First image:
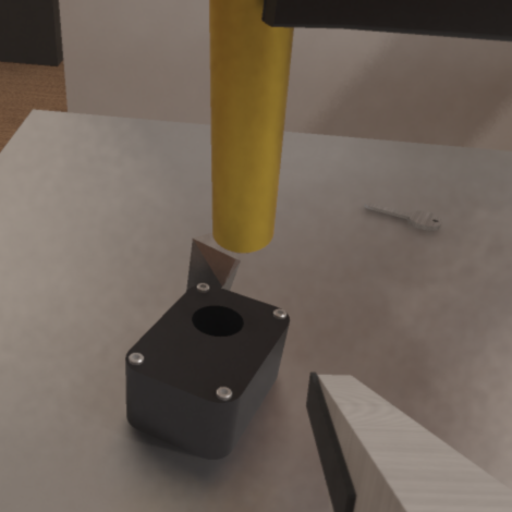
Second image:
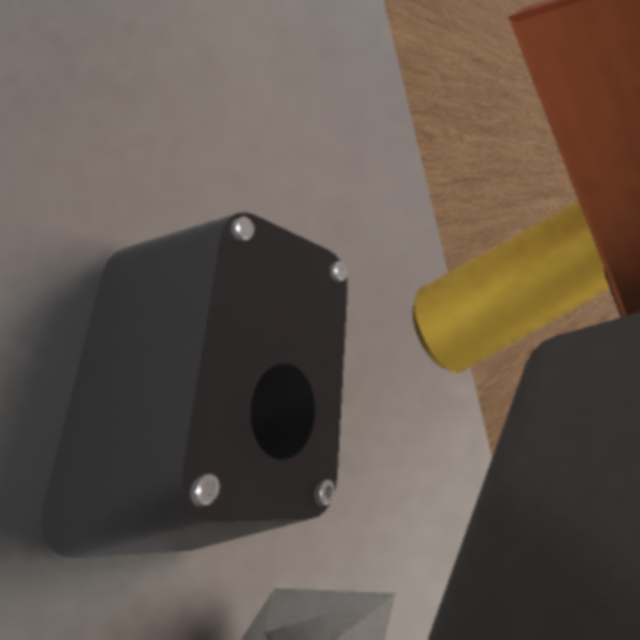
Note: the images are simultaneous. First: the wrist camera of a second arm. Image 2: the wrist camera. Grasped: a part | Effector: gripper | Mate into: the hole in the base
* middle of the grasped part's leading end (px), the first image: [242, 236]
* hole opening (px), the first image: [217, 320]
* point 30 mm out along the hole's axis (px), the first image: [225, 255]
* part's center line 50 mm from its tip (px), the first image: [248, 94]
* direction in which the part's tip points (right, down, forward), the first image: [0.04, 0.56, 0.83]
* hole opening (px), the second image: [284, 410]
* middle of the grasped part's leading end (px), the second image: [434, 333]
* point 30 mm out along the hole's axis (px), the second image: [401, 377]
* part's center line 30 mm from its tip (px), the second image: [551, 268]
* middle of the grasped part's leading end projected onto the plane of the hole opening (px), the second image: [263, 381]
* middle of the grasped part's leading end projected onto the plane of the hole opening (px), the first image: [229, 333]

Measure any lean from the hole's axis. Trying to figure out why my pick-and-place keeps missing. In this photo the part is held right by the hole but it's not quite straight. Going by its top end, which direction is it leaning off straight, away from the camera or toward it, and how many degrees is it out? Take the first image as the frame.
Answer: Toward the camera, 13°

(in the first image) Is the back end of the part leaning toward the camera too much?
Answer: Yes

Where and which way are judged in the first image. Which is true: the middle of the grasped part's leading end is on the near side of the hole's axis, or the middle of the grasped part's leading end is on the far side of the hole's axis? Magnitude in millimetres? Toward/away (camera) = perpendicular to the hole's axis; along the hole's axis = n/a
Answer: near side, 7.8 mm

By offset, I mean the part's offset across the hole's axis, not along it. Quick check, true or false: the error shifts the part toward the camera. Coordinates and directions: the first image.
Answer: True

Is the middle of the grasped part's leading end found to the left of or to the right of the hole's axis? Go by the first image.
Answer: right

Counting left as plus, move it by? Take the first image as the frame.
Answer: 5.3 mm
